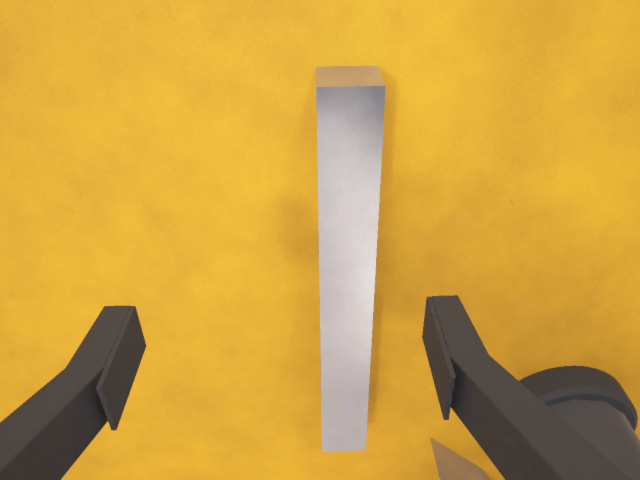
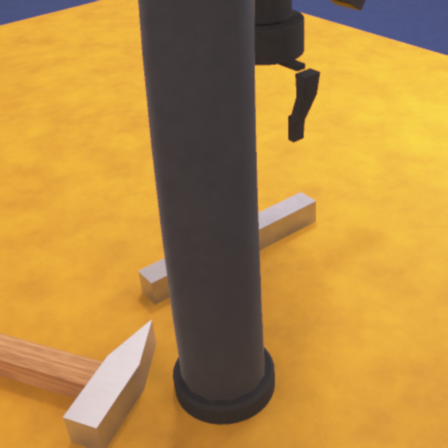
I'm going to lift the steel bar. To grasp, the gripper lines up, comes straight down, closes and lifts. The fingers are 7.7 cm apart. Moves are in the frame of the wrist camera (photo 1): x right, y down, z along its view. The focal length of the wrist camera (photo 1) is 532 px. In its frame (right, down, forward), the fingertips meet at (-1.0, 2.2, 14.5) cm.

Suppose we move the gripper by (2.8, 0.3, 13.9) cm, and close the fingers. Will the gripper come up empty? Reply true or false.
false
